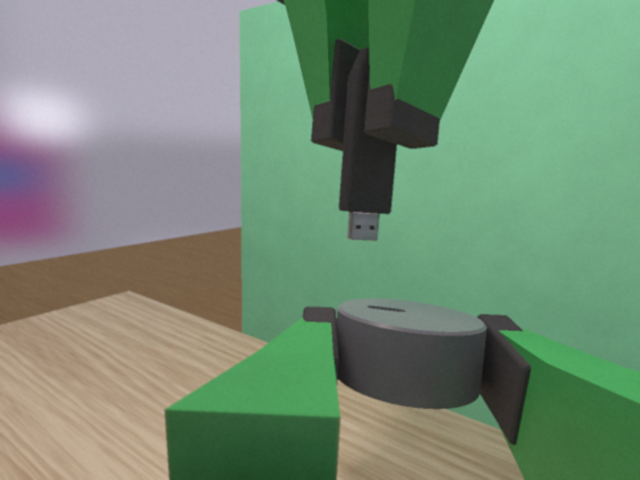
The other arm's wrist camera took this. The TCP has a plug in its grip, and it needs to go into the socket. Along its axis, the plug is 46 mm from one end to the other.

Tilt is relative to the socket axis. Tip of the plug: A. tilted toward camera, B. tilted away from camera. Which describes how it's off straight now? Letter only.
B

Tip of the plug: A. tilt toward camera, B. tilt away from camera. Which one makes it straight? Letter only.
A

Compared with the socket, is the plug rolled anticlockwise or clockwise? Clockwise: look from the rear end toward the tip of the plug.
Anticlockwise

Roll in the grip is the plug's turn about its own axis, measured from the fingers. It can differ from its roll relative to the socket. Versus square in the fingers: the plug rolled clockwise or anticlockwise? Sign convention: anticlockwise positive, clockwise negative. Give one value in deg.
-27.2

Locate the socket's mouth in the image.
[386, 308]

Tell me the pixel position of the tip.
[362, 239]

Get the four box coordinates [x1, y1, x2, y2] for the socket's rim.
[368, 306, 403, 311]

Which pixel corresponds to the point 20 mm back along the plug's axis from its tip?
[368, 160]

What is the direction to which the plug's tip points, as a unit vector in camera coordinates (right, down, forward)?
[-0.07, 0.99, 0.11]

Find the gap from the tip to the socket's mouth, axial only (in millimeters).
17.0 mm

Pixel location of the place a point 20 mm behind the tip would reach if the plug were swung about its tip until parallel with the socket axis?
[369, 161]
